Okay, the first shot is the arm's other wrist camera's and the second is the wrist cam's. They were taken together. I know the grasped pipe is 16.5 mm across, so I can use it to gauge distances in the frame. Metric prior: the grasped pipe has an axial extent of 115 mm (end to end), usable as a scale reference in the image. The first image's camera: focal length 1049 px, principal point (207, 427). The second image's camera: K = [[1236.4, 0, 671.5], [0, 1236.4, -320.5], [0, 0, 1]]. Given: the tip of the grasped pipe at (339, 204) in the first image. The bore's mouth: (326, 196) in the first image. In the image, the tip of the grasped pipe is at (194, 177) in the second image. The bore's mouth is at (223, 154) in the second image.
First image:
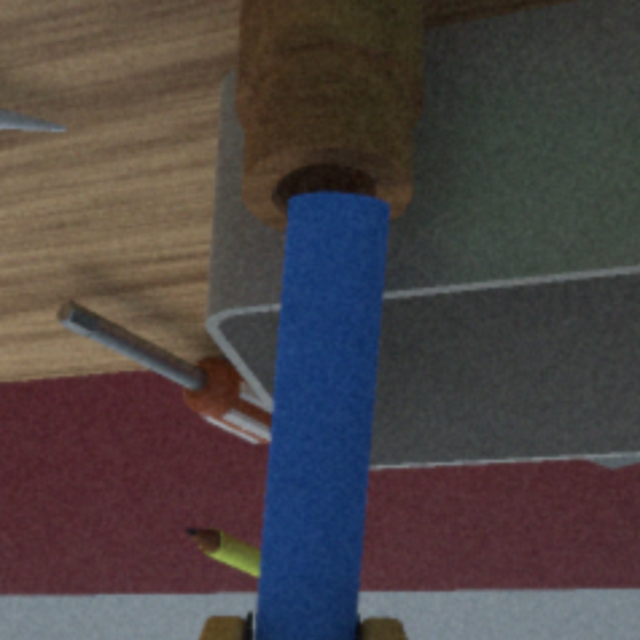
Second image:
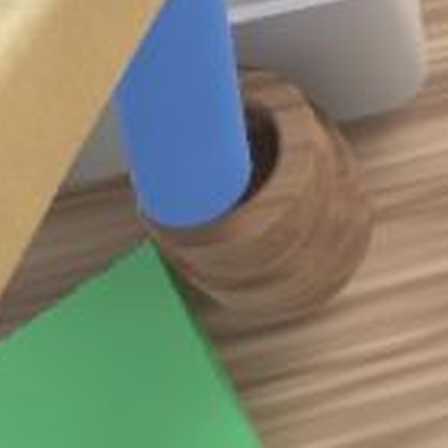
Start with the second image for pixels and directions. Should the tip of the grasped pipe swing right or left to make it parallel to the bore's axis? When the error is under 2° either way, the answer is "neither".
Right

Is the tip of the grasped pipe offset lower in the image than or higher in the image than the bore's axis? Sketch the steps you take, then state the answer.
Tip at (194, 177), bore at (223, 154)
Gap along the axis ≈ 4.6 mm
Pushed straight in, it lands at (202, 185)
Its miss has a component of 32.4 px toward the bottom of the picture
Scale that way ≈ 6.71 px/mm
Offset = 32.4 / 6.71 = 4.8 mm
=> Lower

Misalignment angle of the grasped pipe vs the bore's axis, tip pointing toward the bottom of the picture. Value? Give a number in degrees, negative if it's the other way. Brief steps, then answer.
Tip at (194, 177)
30 mm back along its center line: (168, 45)
If it were straight, that would be at (132, 116)
The difference has a component of 77.3 px toward the top of the picture
At about 7.44 px/mm, that's 77.3 / 7.44 = 10.4 mm
Its tail end leans asin(10.4 / 30) = 20° that way, so its tip points toward the bottom of the picture
=> 20
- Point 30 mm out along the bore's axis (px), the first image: (322, 358)
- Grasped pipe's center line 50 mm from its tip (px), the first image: (314, 509)
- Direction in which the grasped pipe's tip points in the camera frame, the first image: [0.08, -1.00, -0.01]
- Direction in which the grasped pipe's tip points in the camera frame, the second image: [-0.09, 0.84, 0.54]
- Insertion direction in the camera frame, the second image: [-0.03, 0.60, 0.80]
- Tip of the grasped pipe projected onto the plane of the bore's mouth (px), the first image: (339, 180)

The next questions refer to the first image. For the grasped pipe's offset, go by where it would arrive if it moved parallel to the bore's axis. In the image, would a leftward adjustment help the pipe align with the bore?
Yes

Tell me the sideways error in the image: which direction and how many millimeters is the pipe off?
Right, 2.1 mm

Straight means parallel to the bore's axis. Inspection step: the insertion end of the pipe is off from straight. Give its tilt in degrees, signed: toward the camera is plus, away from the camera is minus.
20°
